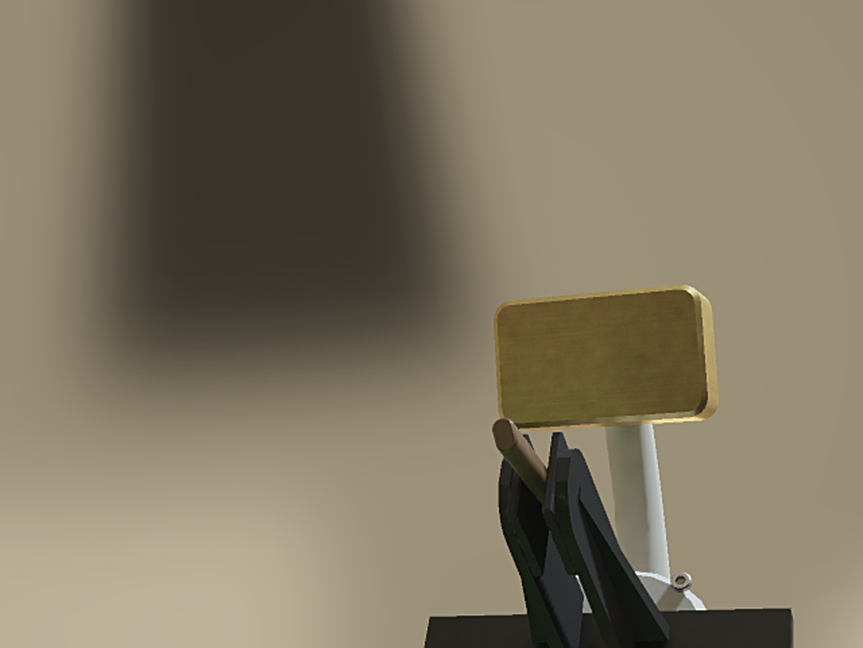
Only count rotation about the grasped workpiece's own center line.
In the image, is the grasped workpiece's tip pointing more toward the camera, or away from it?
Toward
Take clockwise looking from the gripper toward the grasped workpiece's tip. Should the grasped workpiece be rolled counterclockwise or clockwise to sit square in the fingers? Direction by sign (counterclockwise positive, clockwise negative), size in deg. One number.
+17
